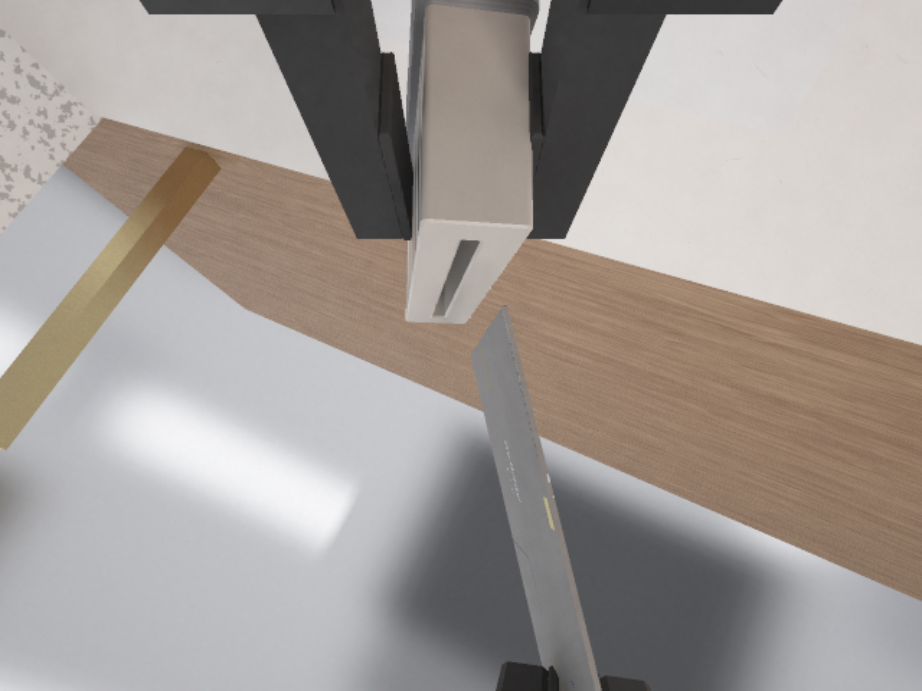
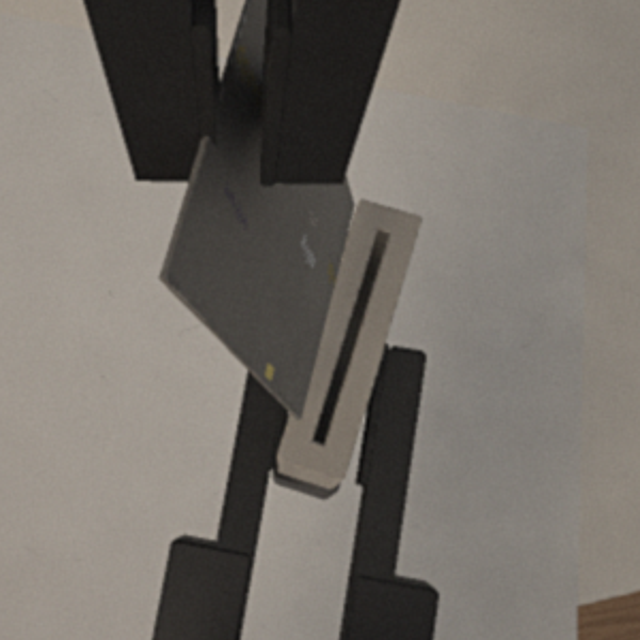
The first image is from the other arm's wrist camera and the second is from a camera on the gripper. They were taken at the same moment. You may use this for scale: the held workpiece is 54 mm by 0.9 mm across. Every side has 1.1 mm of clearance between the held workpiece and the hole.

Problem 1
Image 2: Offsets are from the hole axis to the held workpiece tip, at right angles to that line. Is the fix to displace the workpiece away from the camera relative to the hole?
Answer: No

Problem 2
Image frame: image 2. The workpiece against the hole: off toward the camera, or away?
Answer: away

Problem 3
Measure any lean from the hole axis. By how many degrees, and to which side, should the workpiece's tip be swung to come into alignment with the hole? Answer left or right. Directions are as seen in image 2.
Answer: 13 degrees, left

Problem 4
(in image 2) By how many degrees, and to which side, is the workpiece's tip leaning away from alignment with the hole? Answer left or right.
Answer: 13 degrees, right

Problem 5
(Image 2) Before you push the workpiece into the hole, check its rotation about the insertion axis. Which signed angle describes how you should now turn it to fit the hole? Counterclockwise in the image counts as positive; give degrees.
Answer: -3°

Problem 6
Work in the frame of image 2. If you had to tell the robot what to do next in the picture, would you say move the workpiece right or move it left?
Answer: I'd say move it right.

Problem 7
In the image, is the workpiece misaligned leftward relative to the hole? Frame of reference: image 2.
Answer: Yes

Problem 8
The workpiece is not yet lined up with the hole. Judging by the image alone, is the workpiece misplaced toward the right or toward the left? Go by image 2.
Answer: Toward the left

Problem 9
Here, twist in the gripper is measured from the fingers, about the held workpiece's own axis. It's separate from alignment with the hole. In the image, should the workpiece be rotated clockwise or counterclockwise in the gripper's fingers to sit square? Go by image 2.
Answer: counterclockwise

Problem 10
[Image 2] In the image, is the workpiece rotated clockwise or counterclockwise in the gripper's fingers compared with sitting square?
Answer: clockwise
